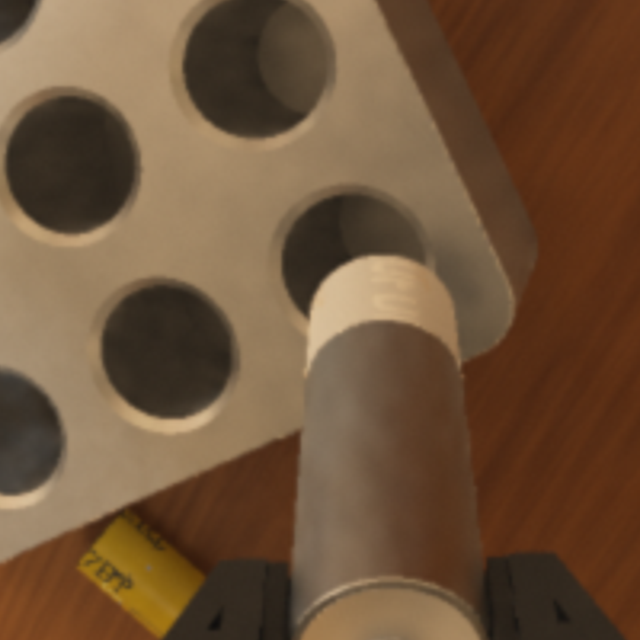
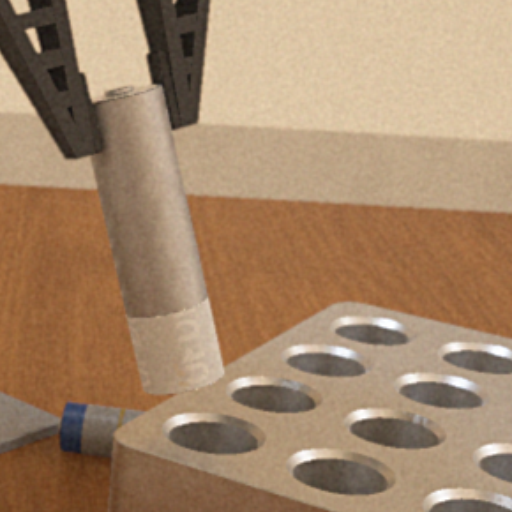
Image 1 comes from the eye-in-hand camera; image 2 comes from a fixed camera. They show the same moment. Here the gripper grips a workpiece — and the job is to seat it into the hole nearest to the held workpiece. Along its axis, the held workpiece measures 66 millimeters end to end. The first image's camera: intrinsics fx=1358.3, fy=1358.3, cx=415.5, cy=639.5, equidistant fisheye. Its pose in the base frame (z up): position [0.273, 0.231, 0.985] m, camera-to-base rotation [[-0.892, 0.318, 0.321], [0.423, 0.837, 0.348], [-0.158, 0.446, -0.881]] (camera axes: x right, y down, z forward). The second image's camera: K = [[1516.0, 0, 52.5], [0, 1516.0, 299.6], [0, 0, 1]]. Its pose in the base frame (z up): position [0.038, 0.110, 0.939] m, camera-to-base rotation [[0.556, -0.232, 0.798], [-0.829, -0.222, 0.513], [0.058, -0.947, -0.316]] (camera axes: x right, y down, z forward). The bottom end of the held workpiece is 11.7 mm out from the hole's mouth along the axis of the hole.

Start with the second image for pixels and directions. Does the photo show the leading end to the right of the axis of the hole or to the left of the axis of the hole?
Left
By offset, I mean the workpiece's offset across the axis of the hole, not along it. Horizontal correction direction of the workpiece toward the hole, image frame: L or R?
R
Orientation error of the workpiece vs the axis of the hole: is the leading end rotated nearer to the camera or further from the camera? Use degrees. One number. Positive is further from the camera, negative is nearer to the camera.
-4.9
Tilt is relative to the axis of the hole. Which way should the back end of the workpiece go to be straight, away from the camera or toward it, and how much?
Toward the camera, 4.9 degrees.
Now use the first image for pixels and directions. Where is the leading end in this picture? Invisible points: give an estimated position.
x=382, y=318
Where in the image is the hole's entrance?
x=350, y=268
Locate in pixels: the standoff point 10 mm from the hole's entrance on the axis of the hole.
x=334, y=283
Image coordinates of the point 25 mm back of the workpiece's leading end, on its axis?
x=384, y=421
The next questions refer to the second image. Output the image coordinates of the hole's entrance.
x=213, y=433
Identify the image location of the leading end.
x=183, y=382
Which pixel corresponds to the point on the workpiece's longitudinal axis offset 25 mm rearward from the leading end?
x=159, y=273
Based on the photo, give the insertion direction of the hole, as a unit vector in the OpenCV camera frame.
[-0.06, 0.95, 0.32]
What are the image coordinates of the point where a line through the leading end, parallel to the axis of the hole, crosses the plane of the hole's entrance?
x=179, y=430
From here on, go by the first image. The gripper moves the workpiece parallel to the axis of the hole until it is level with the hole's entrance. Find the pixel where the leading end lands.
x=398, y=299
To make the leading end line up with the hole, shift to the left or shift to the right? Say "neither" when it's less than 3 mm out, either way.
Left
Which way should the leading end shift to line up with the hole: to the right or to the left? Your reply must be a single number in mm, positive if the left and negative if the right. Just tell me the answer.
6.5
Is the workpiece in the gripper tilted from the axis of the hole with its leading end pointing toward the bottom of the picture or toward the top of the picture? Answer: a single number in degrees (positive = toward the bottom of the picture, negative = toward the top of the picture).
-14.2
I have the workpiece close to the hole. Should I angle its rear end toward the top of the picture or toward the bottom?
Top
